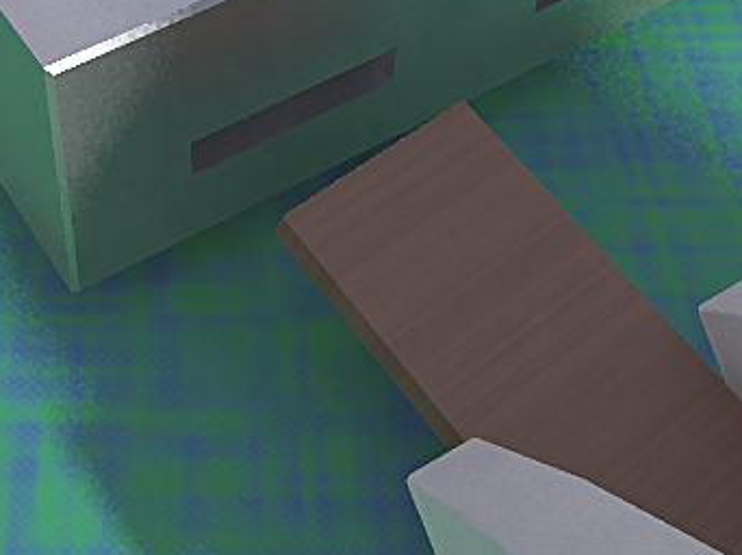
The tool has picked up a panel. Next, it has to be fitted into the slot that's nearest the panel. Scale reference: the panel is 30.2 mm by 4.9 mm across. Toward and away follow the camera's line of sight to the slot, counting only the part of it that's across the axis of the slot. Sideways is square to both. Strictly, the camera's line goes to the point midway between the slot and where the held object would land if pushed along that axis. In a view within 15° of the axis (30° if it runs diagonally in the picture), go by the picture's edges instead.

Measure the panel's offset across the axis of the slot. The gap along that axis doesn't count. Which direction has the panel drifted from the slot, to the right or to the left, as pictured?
It has drifted to the right.
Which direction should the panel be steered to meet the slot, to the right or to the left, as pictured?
It should be steered to the left.
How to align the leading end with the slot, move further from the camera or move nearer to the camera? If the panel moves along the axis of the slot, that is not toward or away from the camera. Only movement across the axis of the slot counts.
Nearer
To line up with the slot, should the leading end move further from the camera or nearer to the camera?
Nearer
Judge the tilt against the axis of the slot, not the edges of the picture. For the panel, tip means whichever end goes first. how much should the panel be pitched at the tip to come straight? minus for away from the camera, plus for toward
-16.0°
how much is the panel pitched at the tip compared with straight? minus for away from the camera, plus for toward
+16.0°
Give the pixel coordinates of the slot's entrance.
(295, 110)
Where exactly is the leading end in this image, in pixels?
(370, 164)
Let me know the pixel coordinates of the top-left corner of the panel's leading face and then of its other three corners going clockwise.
(281, 215), (462, 98), (451, 117), (274, 232)
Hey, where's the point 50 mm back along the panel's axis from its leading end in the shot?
(662, 502)
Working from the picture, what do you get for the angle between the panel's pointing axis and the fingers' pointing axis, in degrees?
59.2°
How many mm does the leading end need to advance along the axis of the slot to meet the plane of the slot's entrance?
12 mm
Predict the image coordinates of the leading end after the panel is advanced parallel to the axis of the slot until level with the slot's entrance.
(315, 104)
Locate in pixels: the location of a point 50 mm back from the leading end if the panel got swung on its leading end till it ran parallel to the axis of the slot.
(663, 484)
